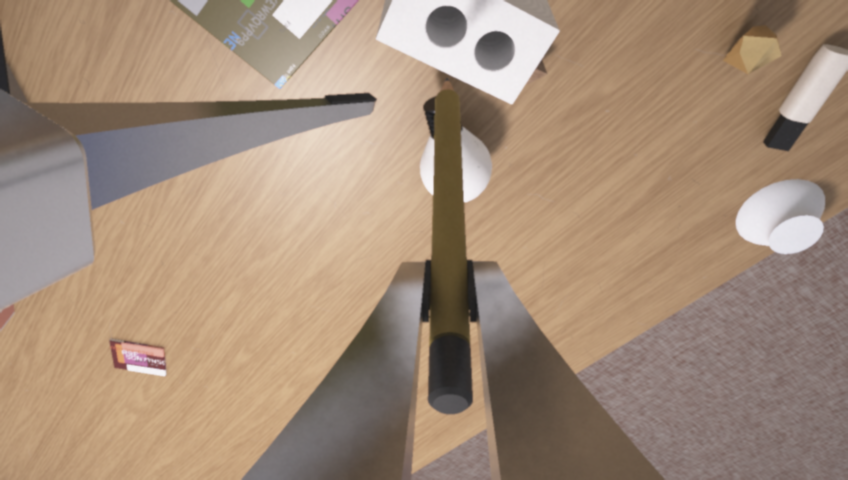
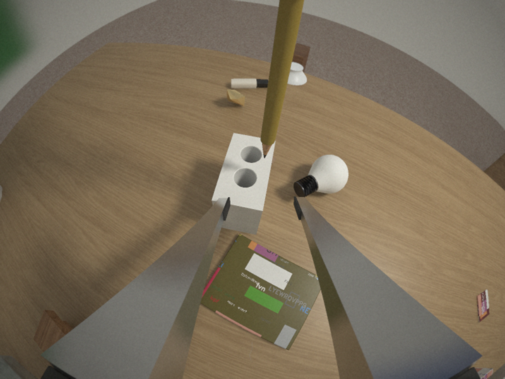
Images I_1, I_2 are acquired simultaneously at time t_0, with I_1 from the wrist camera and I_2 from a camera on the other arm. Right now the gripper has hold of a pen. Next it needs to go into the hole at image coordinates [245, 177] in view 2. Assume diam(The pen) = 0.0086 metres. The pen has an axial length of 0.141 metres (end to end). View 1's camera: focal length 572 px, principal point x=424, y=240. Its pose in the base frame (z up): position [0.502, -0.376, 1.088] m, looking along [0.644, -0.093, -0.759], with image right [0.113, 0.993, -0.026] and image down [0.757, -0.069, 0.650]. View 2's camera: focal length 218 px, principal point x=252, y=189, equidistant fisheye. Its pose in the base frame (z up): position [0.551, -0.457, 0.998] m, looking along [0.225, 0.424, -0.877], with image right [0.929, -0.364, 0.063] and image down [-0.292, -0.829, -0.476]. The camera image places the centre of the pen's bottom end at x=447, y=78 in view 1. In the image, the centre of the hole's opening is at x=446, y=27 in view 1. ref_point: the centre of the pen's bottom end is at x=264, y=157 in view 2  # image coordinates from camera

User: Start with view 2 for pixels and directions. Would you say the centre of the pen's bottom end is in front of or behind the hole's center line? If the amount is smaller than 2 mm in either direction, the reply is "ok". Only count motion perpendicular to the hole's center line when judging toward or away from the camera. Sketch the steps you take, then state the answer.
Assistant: View 2: leading end at x=264, y=157, hole at x=245, y=177
View 1: leading end at x=447, y=78, hole at x=446, y=27
Let g be the gap along the axis, d the offset away from view 2's camera, and s the offset to the right in view 2
s ≈ 11.3 mm
In view 2 it looks 13.6 mm out along the axis: 0.53 g + 0.85 d - 0.06 s = 13.6
In view 1 it looks 0.1 mm across the axis (right is positive): 0.92 d - 0.39 s = 0.1
Solving: g = 19.1 mm, d = 4.9 mm
Final answer: behind

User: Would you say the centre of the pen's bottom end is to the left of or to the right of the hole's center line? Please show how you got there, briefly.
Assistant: Leading end at x=264, y=157, hole at x=245, y=177
Gap along the axis ≈ 19.2 mm
Pushed straight in, it lands at x=261, y=173
Its miss has a component of 15.8 px to the right
Scale that way ≈ 1.4 px/mm
Offset = 15.8 / 1.4 = 11.3 mm
Final answer: right
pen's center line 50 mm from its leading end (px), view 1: x=447, y=149
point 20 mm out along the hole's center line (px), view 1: x=446, y=47
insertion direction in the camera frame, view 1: [0.03, -0.65, 0.76]
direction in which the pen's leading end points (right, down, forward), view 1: [0.03, -0.65, 0.76]
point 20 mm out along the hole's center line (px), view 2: x=246, y=160
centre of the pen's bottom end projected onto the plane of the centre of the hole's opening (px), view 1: x=446, y=57

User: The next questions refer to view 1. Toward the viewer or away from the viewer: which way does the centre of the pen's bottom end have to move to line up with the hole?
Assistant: toward

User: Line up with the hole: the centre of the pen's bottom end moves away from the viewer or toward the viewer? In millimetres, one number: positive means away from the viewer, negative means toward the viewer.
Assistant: -12.3
